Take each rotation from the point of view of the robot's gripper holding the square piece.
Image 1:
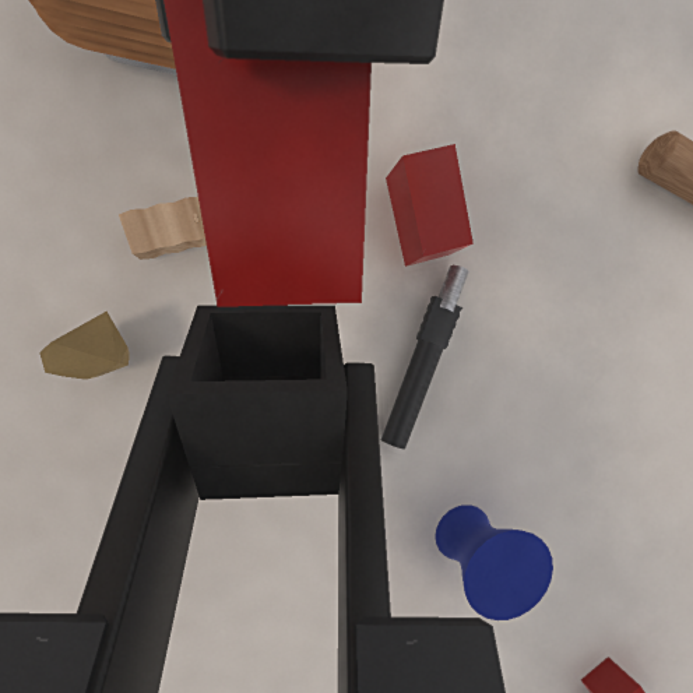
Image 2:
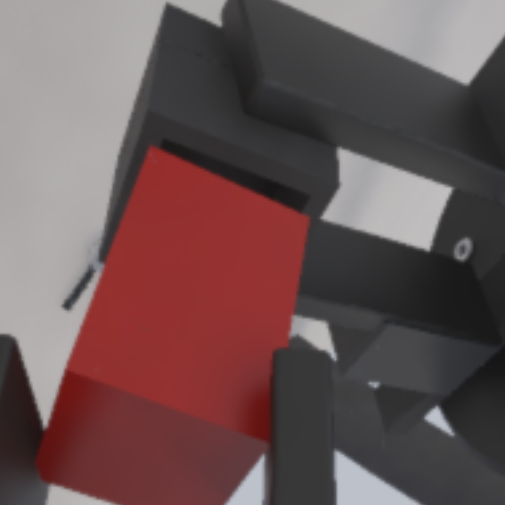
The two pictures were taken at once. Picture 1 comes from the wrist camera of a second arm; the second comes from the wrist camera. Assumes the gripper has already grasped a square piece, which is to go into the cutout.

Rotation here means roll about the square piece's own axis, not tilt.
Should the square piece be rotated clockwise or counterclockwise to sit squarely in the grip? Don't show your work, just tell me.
Counterclockwise
